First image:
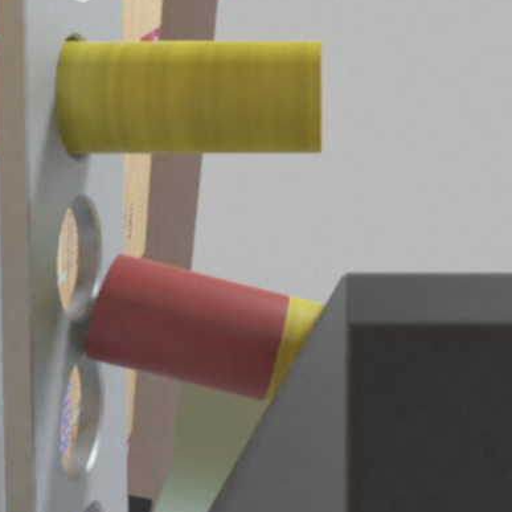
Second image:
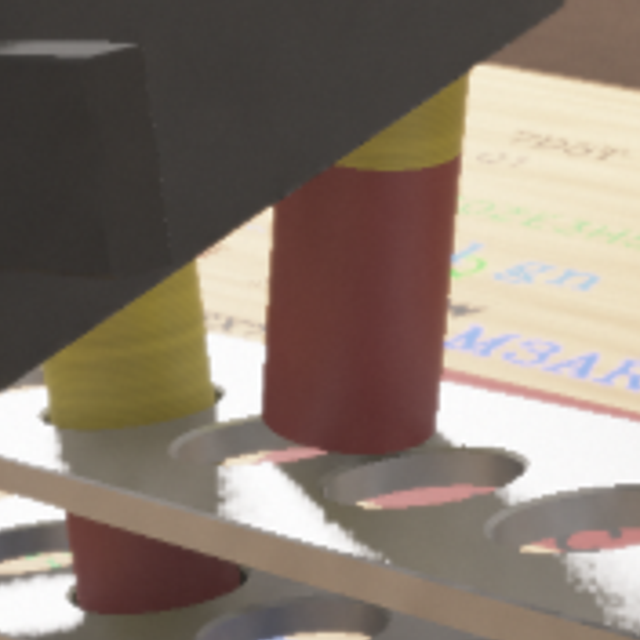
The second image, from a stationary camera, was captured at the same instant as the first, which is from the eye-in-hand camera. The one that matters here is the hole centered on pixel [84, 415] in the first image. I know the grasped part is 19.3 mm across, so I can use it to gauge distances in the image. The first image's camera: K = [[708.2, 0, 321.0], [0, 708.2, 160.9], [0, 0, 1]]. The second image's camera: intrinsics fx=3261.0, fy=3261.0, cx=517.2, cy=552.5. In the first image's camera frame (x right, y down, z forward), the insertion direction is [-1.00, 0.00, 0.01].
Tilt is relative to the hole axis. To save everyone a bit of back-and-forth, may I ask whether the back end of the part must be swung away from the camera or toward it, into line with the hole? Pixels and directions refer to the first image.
Toward

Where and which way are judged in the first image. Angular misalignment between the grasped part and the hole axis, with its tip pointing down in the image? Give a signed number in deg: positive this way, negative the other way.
-13

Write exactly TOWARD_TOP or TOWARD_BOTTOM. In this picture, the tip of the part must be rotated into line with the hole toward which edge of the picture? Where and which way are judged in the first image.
TOWARD_BOTTOM

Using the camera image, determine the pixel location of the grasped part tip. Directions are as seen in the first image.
(105, 305)

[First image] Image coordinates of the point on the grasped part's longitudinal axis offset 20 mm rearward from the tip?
(213, 332)

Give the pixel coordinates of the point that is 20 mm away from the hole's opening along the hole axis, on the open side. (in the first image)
(197, 415)

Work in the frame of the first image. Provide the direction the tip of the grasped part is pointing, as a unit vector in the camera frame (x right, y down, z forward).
[-0.97, -0.25, -0.04]

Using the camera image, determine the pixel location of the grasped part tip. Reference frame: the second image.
(349, 416)

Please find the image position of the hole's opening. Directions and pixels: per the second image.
(423, 474)

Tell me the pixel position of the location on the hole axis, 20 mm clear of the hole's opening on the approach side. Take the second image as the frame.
(401, 286)

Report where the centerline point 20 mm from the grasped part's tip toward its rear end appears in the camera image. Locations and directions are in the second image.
(362, 243)

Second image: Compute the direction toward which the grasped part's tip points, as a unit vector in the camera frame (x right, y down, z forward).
[-0.09, 0.89, 0.45]

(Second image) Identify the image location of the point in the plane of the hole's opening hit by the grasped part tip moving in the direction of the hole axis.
(351, 439)

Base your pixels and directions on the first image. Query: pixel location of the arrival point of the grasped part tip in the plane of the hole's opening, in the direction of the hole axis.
(91, 305)
